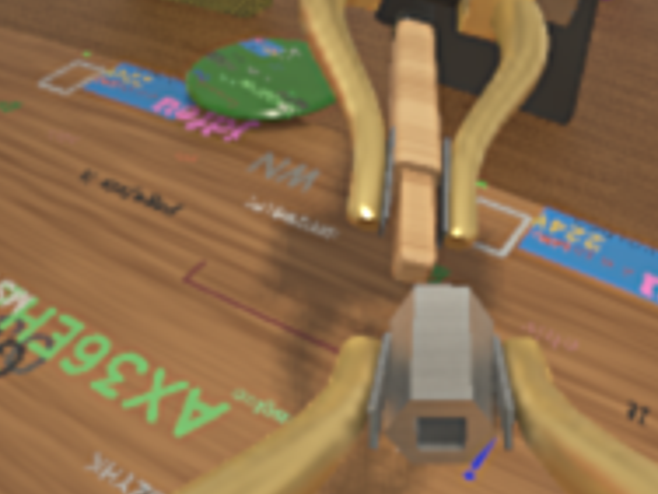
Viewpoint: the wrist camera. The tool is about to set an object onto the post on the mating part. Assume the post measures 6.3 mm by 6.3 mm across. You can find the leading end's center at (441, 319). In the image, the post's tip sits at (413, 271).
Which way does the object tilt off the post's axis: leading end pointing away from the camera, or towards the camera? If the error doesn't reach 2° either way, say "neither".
neither
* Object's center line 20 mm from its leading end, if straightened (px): (446, 417)
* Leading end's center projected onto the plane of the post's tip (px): (437, 247)
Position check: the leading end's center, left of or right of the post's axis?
Right
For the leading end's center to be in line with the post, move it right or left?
Left
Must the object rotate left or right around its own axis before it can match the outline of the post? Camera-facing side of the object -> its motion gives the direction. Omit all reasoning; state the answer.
Right
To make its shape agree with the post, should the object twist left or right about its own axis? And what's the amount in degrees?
Right, 16°
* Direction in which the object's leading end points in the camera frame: [-0.01, -0.67, 0.74]
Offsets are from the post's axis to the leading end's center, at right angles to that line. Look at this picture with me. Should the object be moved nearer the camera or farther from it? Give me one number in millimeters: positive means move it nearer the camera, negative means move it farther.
-5 mm
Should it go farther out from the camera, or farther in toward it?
Farther out from the camera, 5 mm.
